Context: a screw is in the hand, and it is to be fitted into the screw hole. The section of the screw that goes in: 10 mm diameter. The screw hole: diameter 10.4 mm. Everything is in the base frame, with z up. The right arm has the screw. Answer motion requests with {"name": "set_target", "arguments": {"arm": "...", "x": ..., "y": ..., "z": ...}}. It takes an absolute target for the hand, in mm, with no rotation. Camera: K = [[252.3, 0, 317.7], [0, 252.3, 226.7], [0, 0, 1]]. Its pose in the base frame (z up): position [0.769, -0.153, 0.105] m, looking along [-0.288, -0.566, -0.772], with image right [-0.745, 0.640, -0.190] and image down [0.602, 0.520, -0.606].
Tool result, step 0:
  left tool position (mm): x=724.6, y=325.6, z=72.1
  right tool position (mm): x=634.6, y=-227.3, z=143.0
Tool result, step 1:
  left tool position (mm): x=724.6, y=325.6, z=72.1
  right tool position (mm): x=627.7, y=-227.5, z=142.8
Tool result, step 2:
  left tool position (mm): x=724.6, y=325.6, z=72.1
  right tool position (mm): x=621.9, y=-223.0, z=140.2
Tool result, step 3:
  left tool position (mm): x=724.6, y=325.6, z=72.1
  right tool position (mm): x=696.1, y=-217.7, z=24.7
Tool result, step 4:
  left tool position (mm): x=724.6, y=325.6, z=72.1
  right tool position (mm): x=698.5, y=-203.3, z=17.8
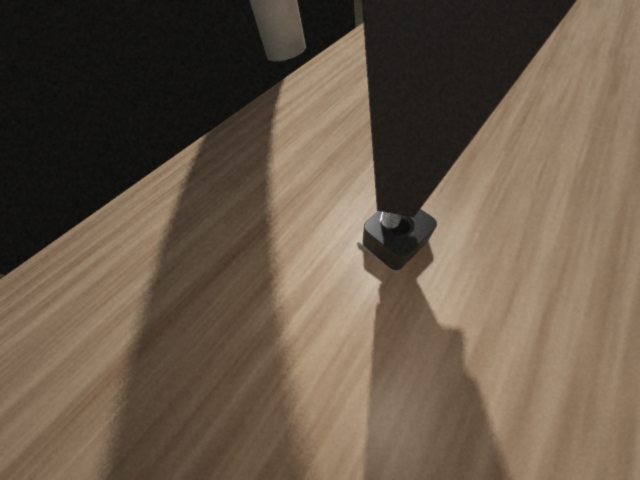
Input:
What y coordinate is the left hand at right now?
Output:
325.6

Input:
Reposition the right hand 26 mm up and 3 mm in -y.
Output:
{"name": "set_target", "arguments": {"arm": "right", "x": 698.5, "y": -206.3, "z": 43.8}}

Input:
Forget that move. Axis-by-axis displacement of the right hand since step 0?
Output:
x=63.9, y=24.0, z=-125.2

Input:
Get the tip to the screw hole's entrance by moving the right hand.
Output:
{"name": "set_target", "arguments": {"arm": "right", "x": 695.3, "y": -198.3, "z": 16.0}}
